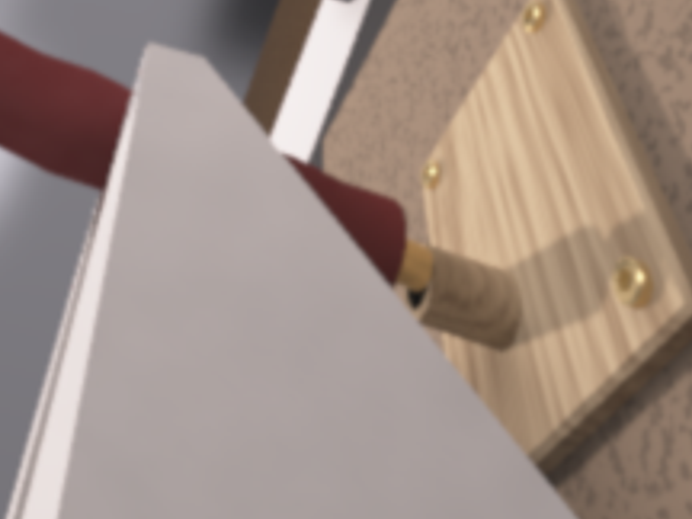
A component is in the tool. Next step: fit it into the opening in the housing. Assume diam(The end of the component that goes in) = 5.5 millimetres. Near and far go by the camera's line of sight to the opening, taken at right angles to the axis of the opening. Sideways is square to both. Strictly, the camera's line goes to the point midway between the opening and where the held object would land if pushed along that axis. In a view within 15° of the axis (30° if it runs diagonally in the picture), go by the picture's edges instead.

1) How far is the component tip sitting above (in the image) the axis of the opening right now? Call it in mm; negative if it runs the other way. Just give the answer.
1.6
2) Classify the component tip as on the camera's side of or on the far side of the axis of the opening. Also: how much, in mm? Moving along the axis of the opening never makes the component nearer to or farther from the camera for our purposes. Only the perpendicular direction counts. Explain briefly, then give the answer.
Leading end at (421, 268), opening at (417, 281)
Gap along the axis ≈ 1.2 mm
Pushed straight in, it lands at (430, 271)
Its miss has a component of 11.2 px towards the camera
Scale that way ≈ 3.19 px/mm
Offset = 11.2 / 3.19 = 3.5 mm
Answer: camera's side, 3.5 mm
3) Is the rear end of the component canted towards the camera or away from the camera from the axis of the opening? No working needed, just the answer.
towards
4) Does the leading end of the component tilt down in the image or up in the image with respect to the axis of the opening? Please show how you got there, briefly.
Leading end at (421, 268)
50 mm back along its center line: (61, 115)
If it were straight, that would be at (49, 144)
The difference has a component of 29.0 px up in the image
At about 8.38 px/mm, that's 29.0 / 8.38 = 3.5 mm
Its rear end leans asin(3.5 / 50) = 4° that way, so its leading end points down in the image
Answer: down
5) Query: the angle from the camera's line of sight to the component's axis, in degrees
60°
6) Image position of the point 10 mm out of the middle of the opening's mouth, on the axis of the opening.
(343, 256)
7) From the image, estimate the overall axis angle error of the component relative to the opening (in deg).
9°
